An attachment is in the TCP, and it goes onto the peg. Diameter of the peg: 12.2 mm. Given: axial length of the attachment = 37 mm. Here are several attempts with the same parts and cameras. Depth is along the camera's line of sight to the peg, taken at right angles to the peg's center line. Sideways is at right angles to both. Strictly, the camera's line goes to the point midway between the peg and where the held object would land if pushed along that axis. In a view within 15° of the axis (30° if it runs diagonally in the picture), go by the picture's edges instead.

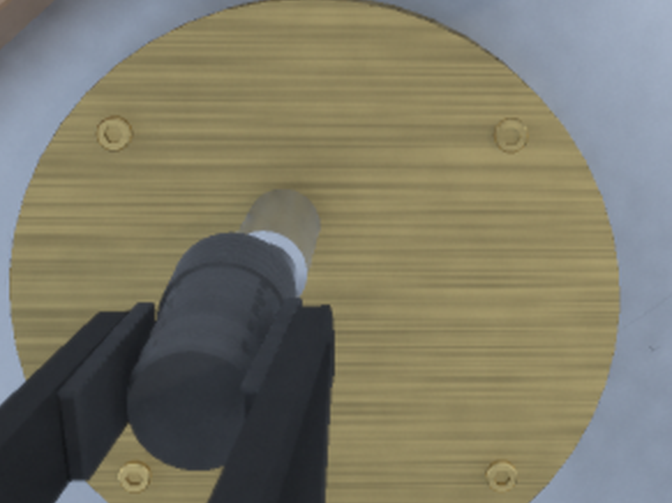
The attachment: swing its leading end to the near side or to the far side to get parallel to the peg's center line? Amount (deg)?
4.4° to the far side
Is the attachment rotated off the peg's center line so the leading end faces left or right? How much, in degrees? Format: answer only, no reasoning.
2.3° left
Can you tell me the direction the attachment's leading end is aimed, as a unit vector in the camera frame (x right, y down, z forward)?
[-0.03, -0.36, 0.93]
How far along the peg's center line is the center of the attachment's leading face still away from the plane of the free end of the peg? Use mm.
11.3 mm

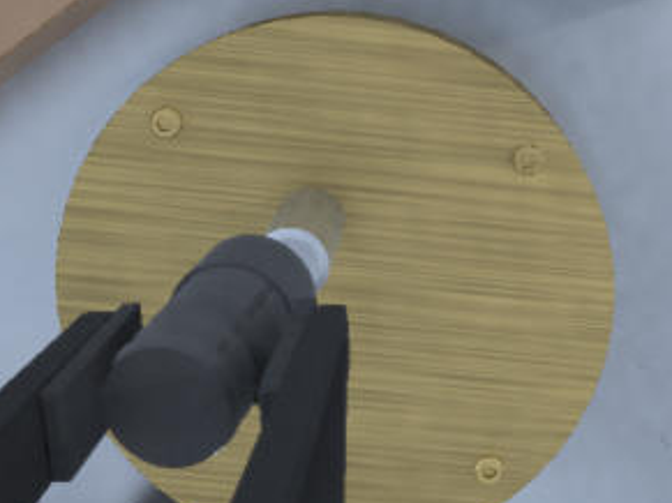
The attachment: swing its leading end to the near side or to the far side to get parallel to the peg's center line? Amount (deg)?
6.0° to the far side
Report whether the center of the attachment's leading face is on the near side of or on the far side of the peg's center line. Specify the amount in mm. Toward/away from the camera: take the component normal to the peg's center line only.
3.7 mm to the near side
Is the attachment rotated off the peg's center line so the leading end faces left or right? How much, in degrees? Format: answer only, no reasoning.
4.3° right
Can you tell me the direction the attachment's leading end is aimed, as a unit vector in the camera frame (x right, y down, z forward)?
[0.13, -0.34, 0.93]
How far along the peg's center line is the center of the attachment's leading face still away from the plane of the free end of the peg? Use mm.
30.1 mm

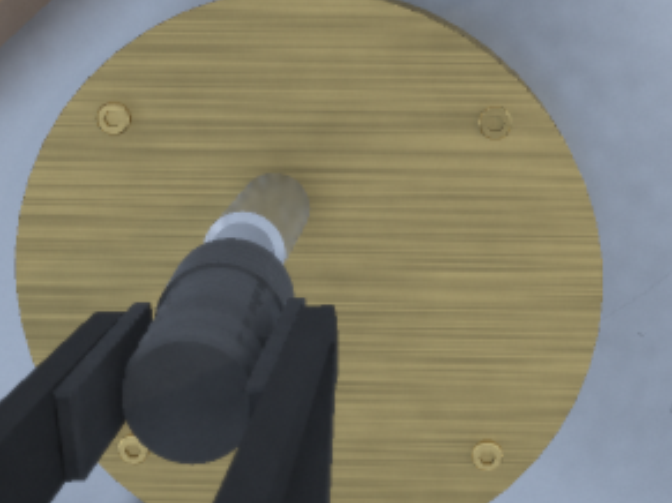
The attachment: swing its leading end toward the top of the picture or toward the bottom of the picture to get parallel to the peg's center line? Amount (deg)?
1.8° down
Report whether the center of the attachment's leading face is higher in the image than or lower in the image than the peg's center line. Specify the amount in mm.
1.1 mm lower
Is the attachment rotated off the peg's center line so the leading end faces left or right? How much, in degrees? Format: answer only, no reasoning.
2.9° left
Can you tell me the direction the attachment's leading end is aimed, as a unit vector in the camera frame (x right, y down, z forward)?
[-0.02, -0.31, 0.95]
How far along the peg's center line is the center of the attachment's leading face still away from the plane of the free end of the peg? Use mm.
19.4 mm

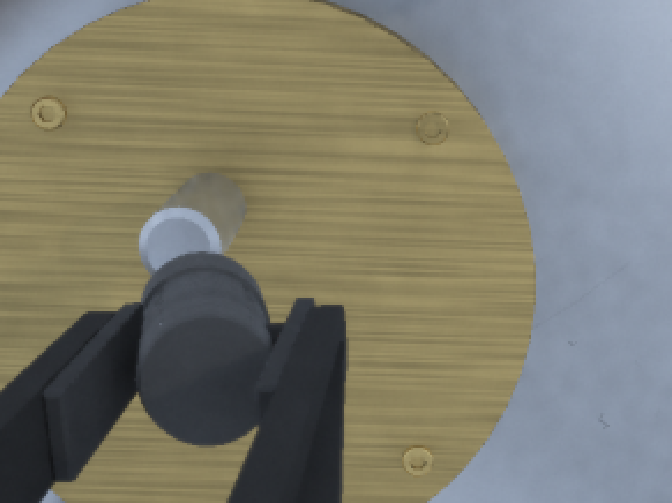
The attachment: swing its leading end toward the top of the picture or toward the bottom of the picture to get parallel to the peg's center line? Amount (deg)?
3.7° up
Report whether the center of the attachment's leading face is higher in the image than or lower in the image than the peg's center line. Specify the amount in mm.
4.3 mm lower
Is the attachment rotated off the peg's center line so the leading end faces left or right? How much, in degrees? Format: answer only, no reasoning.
9.6° left
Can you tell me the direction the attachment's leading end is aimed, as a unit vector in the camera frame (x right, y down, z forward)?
[-0.19, -0.19, 0.96]
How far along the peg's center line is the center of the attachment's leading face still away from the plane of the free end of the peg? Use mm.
19.2 mm

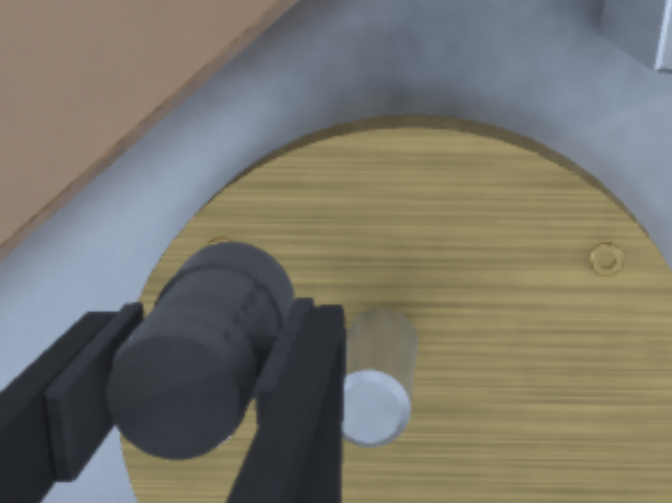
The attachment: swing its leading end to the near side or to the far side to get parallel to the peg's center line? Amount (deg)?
0.0°
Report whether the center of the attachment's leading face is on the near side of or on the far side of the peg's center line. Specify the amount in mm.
13.0 mm to the near side
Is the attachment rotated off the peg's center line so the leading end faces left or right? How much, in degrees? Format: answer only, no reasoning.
0.0°
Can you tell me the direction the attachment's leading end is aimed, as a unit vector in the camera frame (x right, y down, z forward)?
[0.03, -0.28, 0.96]
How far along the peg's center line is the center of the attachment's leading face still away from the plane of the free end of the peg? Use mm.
11.7 mm

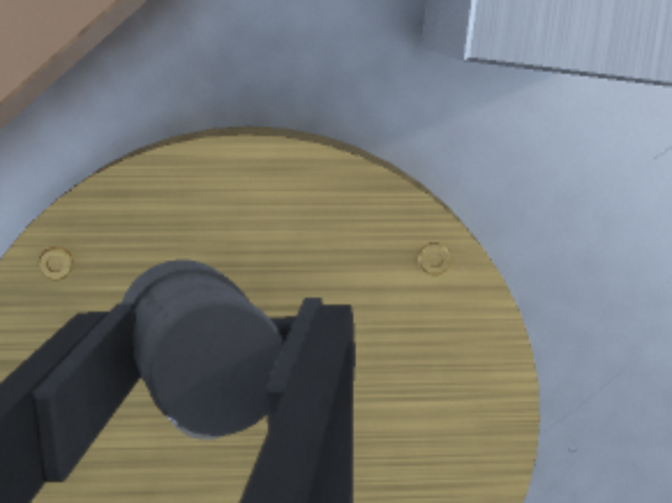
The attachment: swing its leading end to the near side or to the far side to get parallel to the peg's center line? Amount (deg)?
8.9° to the near side
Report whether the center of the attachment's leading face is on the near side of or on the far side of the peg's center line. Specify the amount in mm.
16.0 mm to the near side
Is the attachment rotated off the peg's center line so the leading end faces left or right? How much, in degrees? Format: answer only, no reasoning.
9.5° left
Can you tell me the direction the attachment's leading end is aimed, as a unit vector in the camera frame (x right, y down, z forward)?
[-0.29, -0.13, 0.95]
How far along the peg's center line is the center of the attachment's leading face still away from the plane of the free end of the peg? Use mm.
17.2 mm

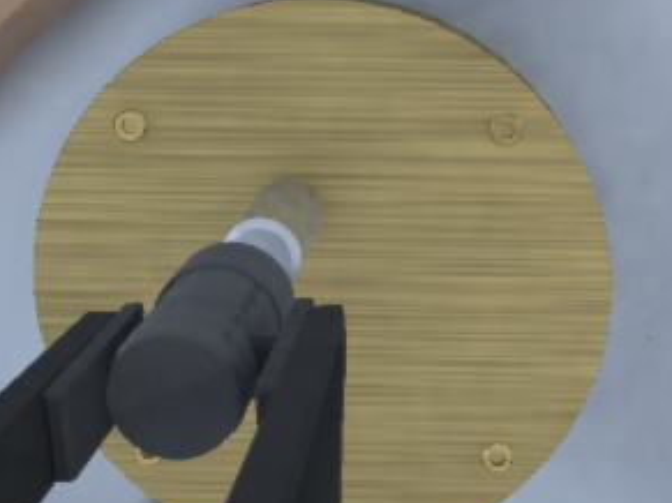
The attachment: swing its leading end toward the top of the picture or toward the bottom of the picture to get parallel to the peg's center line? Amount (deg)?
0.0°
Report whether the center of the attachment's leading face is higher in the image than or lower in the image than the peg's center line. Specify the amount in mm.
0.0 mm
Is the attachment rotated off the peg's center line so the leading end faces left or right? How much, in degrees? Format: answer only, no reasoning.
0.0°
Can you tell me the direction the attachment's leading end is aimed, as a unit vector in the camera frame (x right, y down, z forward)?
[0.03, -0.28, 0.96]
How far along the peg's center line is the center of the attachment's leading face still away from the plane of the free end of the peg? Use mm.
22.5 mm

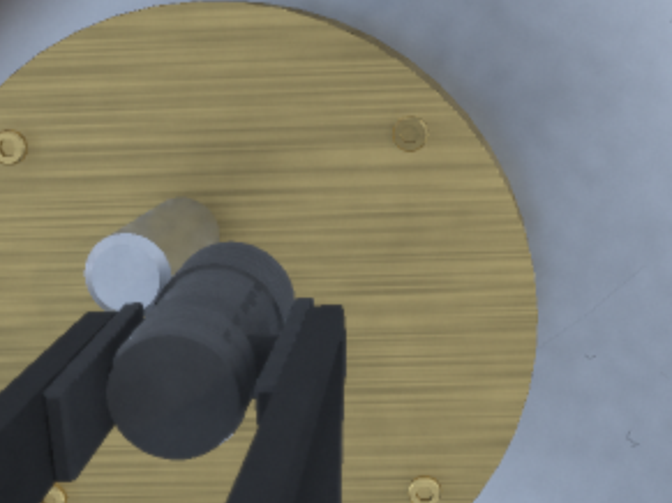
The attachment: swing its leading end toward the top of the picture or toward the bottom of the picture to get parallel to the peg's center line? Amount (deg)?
2.6° down
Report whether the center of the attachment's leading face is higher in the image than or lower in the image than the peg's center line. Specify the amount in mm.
1.8 mm lower
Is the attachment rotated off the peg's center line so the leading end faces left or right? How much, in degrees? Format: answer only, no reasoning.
1.1° left
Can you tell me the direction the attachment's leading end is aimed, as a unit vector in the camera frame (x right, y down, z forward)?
[0.03, -0.28, 0.96]
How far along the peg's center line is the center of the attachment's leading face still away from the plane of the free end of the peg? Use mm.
5.0 mm
